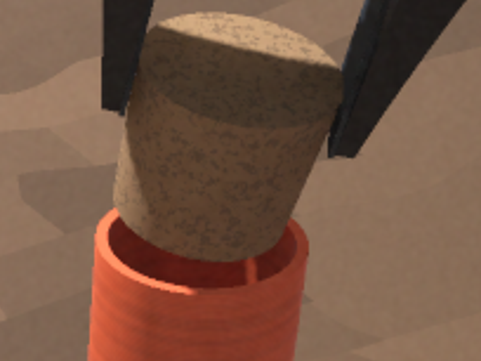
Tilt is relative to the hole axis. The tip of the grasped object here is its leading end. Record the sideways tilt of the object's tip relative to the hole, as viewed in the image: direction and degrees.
Left, 9°
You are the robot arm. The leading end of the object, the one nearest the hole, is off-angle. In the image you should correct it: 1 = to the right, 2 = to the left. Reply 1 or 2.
1
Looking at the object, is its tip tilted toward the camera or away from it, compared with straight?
away
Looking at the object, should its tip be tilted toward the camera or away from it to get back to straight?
toward
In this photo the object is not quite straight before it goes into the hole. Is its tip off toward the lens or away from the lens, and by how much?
Away from the lens, 6°
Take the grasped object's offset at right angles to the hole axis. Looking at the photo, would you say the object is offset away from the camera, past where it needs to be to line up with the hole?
Yes
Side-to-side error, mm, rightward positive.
-1.0 mm
